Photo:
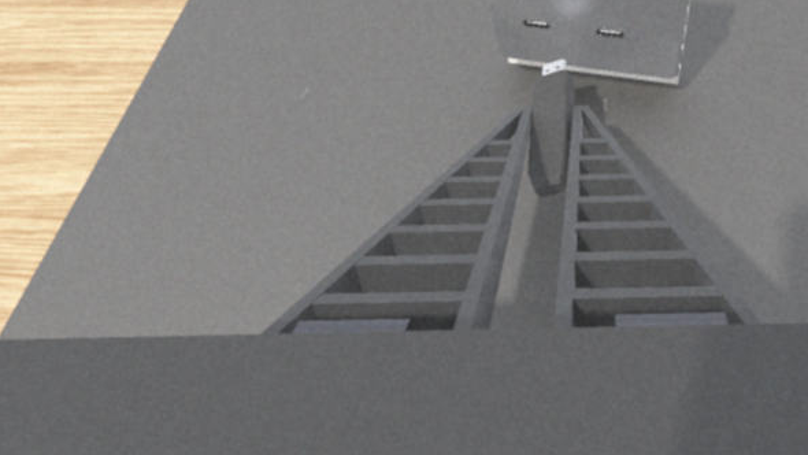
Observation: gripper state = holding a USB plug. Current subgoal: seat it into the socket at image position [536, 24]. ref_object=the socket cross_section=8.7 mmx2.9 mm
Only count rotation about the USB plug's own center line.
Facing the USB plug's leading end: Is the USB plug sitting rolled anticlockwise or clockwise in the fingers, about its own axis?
Clockwise
